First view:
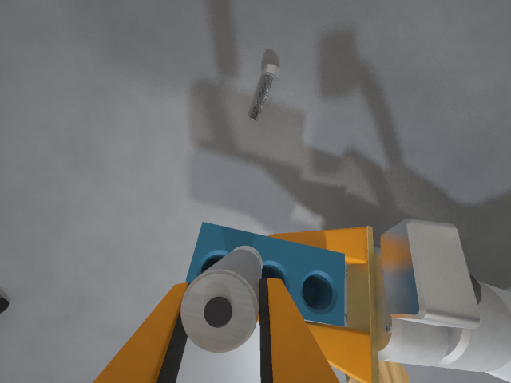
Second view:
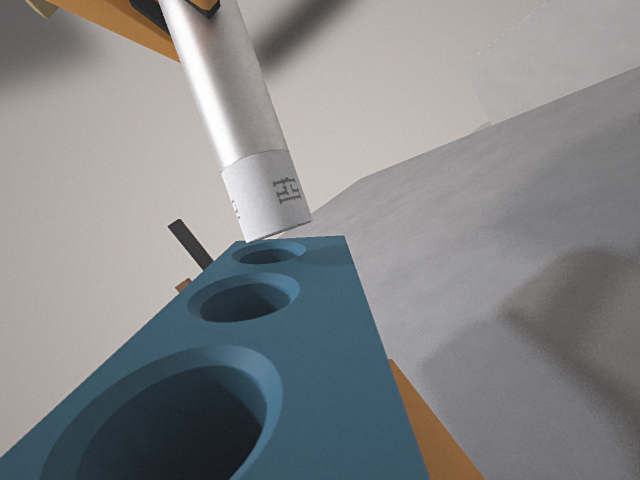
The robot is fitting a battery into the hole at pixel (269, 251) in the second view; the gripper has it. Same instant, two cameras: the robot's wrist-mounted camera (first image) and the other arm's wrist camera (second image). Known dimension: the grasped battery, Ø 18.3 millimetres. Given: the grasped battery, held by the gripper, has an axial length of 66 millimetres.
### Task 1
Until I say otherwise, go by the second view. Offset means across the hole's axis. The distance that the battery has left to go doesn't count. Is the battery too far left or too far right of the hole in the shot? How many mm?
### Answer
Right, 4 mm

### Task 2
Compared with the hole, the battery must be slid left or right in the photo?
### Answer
Left

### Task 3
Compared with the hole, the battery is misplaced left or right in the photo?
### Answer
Right

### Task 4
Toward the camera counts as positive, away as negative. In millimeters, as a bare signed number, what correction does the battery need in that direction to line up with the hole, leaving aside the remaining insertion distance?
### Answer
-13

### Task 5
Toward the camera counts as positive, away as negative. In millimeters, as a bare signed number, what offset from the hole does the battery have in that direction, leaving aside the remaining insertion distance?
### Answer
13

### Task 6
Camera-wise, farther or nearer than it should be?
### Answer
Nearer

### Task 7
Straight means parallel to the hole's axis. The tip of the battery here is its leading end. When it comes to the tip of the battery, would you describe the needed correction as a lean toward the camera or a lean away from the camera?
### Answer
Away

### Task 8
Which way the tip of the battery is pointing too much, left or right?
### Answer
It points too much to the right.

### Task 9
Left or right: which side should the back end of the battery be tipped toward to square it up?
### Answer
Right

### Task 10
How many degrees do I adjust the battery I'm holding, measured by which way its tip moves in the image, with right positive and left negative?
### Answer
-14°
